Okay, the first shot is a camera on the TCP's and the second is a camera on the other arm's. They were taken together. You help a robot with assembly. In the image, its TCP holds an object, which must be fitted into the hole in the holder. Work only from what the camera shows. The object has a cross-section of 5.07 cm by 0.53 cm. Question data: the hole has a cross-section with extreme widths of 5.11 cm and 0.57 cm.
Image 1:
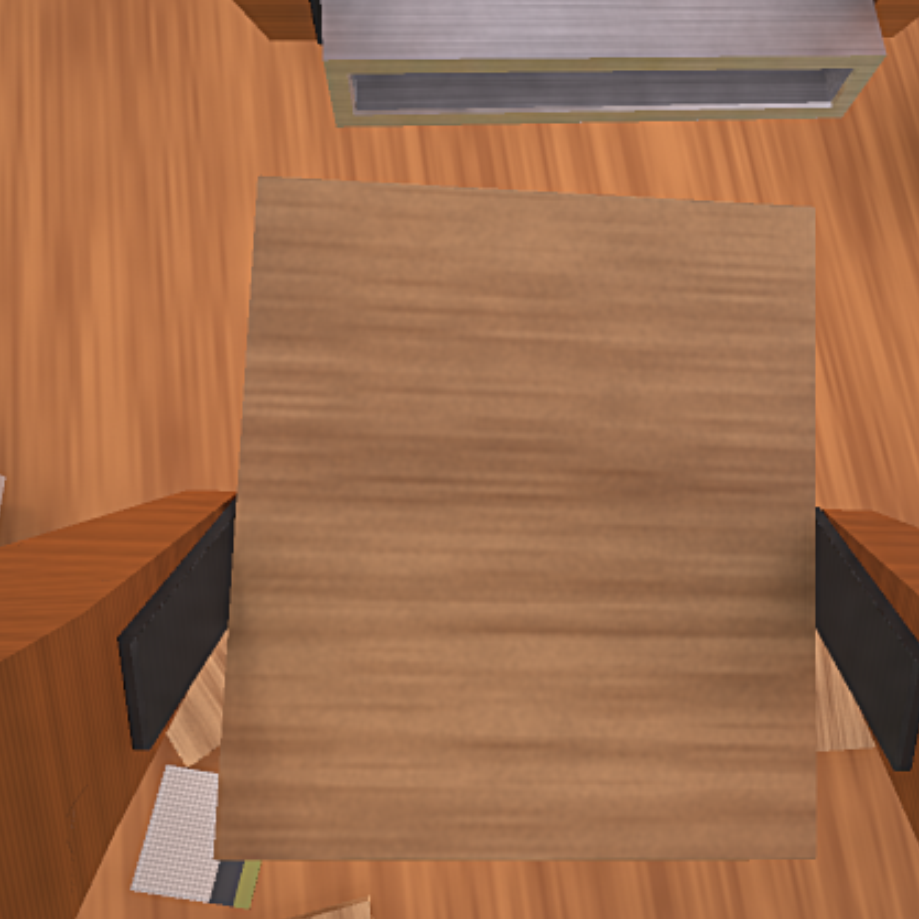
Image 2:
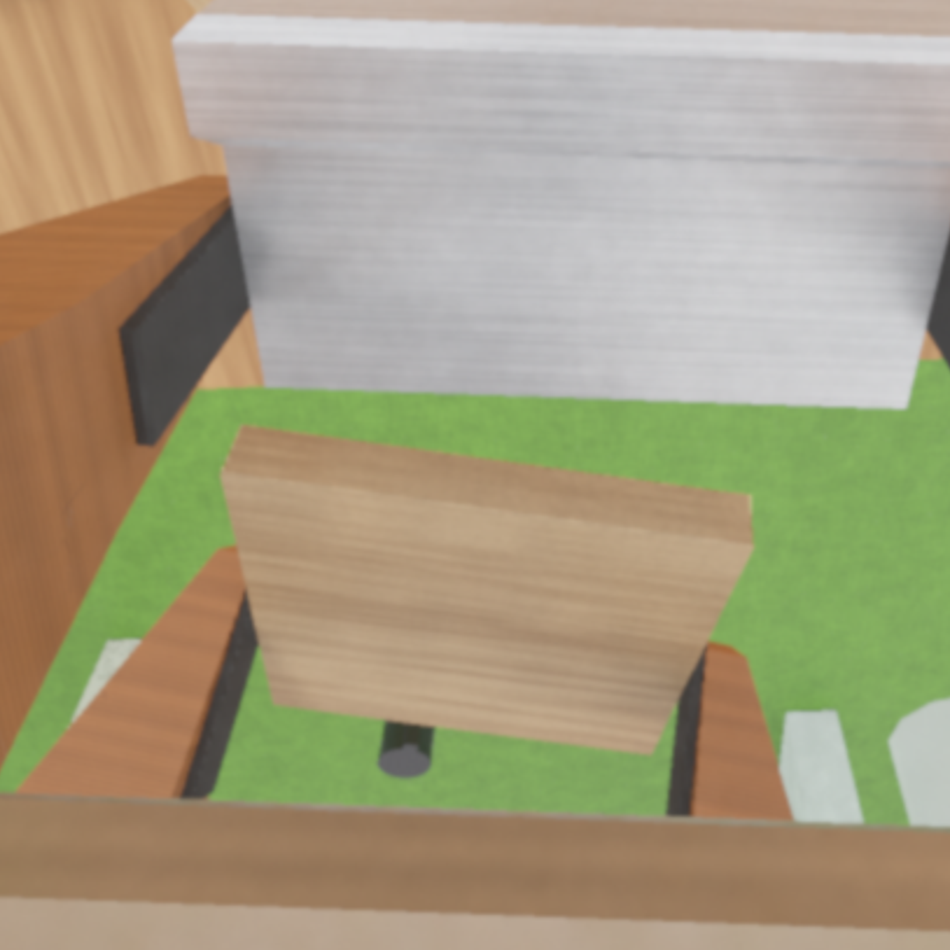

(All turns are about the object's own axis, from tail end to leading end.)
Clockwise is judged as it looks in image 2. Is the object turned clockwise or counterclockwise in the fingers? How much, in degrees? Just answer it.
counterclockwise, 4 degrees

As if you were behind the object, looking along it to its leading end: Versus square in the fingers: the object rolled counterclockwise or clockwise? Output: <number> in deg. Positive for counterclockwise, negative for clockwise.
-4

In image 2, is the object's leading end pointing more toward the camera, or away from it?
toward
